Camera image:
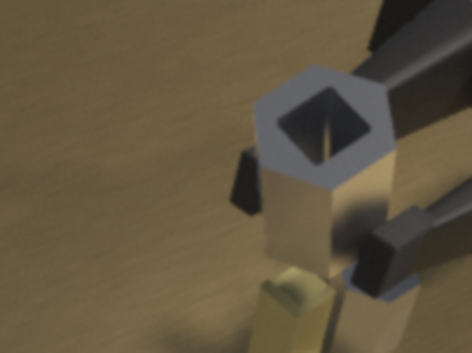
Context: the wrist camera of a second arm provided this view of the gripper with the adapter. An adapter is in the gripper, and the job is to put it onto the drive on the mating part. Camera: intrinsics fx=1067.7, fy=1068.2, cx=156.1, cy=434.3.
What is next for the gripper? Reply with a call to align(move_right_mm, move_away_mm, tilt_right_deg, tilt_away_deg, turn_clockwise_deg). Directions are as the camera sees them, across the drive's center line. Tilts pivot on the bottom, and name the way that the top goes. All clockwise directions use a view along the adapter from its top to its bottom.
align(-1.5, -2.2, 6, 15, -7)
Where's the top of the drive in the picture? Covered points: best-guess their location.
[299, 283]
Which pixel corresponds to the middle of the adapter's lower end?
[320, 221]
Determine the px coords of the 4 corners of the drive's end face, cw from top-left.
[266, 280], [299, 259], [331, 286], [299, 308]
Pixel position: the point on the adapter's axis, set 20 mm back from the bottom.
[322, 166]
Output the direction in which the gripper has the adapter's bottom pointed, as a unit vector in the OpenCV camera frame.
[0.13, 0.36, 0.92]
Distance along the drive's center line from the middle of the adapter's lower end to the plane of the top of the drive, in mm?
17.6 mm
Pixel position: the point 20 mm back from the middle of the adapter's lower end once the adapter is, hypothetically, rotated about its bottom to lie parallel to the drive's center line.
[337, 148]
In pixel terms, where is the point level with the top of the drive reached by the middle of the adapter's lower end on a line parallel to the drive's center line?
[307, 278]
